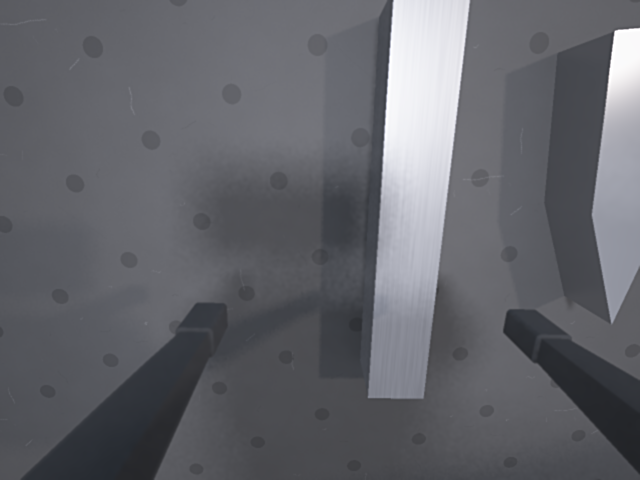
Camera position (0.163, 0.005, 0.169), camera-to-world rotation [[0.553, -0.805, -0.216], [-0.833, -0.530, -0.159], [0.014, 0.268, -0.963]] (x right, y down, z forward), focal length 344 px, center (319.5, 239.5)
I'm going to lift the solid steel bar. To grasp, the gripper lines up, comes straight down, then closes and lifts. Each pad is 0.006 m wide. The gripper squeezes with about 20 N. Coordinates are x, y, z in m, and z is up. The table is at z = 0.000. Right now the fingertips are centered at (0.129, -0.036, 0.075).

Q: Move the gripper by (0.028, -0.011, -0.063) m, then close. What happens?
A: It's held firmly, and lifts cleanly.
